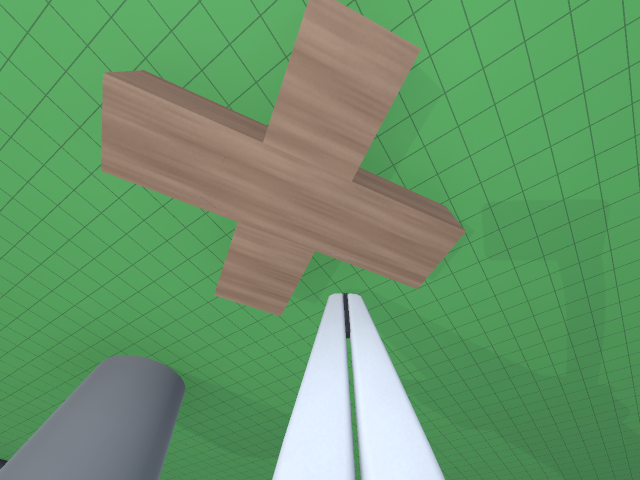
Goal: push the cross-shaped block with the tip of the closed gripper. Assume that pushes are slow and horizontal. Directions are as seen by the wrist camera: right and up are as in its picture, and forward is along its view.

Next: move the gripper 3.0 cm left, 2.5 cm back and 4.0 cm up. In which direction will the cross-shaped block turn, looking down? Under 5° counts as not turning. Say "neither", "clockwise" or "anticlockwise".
clockwise
